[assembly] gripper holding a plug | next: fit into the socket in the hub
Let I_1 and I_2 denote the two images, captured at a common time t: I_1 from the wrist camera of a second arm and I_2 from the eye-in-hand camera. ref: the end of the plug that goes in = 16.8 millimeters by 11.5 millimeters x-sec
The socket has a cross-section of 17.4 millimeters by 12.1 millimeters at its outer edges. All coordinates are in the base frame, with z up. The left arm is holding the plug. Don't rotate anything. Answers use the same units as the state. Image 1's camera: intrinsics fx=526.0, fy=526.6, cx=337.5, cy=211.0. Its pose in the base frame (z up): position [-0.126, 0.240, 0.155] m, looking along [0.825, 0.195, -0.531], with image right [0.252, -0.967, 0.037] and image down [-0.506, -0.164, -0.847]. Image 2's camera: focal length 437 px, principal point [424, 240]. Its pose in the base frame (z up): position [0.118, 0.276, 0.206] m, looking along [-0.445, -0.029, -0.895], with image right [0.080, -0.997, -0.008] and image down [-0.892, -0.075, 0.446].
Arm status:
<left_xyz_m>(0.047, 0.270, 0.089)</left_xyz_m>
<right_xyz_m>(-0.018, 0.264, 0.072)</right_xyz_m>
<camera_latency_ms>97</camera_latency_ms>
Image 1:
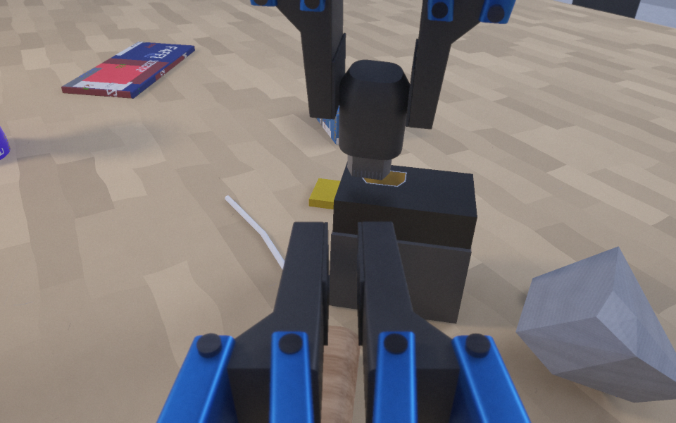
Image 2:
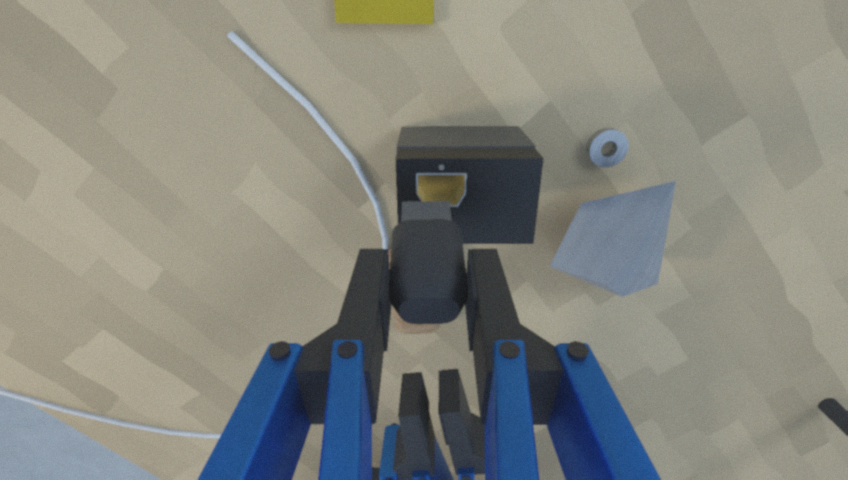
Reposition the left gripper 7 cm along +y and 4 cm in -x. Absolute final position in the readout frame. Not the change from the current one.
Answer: (0.007, 0.340, 0.089)
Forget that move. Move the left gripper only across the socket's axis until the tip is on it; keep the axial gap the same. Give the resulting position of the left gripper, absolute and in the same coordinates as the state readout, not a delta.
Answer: (0.054, 0.265, 0.089)
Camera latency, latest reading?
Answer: 97 ms
